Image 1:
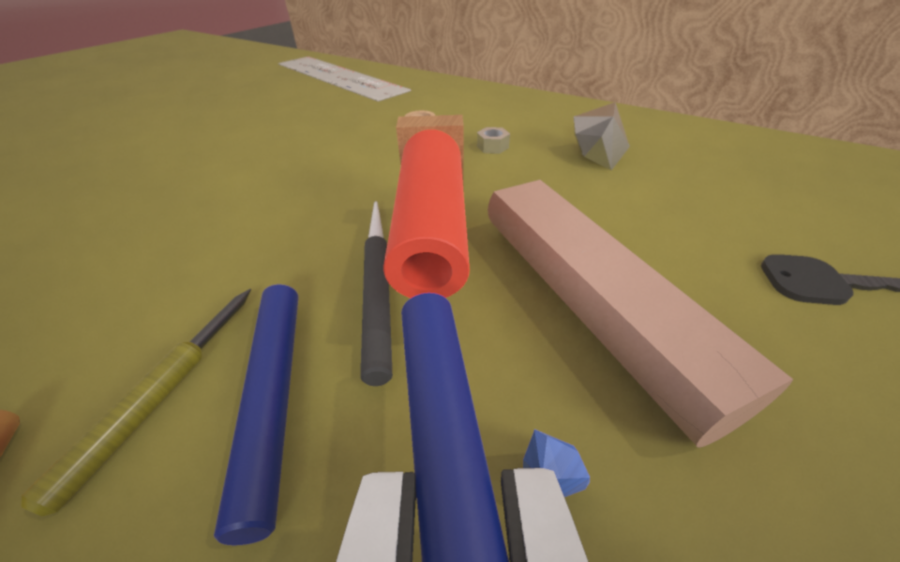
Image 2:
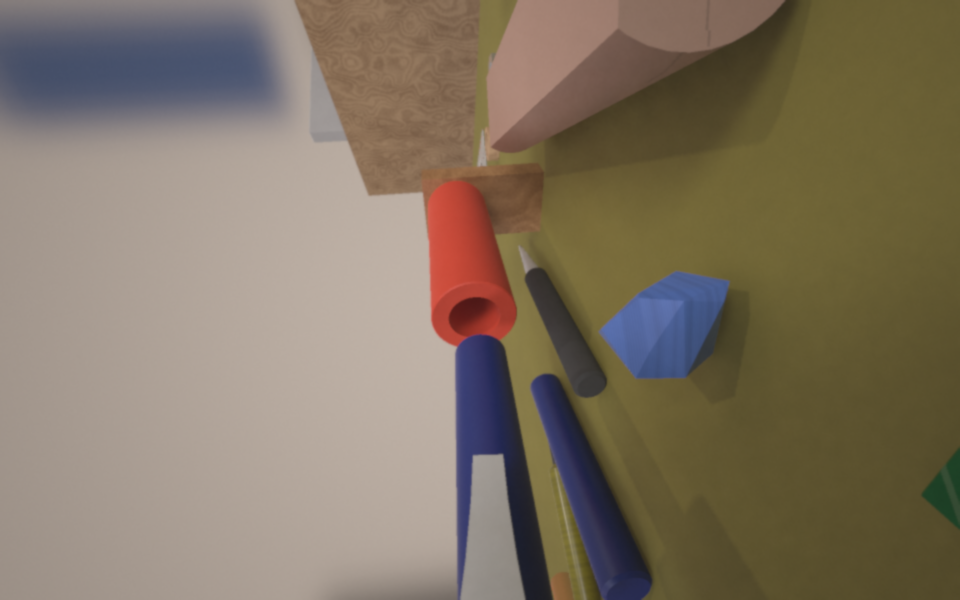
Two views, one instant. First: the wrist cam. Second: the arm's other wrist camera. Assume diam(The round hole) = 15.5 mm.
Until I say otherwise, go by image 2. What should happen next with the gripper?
Tilt the held dowel's back end 2.1° to the right and 8.2° away from the viewer, pivoting on its tip. Then guide it straight in.
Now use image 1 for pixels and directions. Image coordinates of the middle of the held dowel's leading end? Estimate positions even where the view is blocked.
(426, 309)
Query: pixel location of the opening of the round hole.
(426, 272)
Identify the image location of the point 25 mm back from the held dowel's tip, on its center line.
(438, 386)
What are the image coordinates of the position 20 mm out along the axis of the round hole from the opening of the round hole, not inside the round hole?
(424, 322)
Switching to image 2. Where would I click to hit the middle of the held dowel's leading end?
(480, 353)
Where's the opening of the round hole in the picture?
(474, 317)
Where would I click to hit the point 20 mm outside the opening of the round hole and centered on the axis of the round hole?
(482, 366)
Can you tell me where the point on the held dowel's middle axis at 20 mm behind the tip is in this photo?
(485, 406)
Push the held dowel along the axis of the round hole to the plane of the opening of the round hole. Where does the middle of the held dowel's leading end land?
(474, 317)
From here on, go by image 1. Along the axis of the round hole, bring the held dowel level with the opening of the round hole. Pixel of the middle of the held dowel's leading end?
(427, 271)
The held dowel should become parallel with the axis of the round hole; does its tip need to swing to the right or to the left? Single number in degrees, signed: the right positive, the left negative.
+7.7
